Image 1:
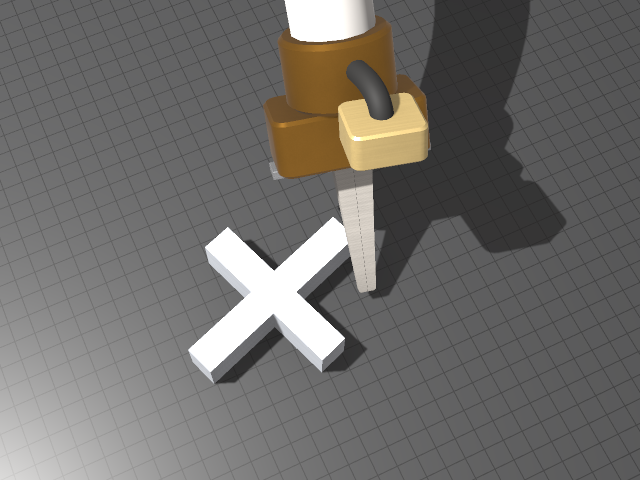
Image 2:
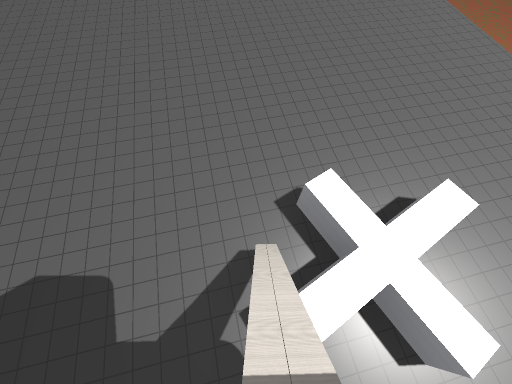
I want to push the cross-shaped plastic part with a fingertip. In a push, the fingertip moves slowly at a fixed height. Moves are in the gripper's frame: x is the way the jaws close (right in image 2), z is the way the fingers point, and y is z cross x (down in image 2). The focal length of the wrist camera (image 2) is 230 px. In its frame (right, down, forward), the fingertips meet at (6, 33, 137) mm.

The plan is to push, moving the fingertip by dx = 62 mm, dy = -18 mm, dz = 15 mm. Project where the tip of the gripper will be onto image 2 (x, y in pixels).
(358, 210)

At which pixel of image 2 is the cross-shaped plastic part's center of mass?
(374, 258)

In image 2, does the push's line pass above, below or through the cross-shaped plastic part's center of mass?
Above it

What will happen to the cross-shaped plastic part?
It slides, and turns clockwise by about 25° (seen from above).
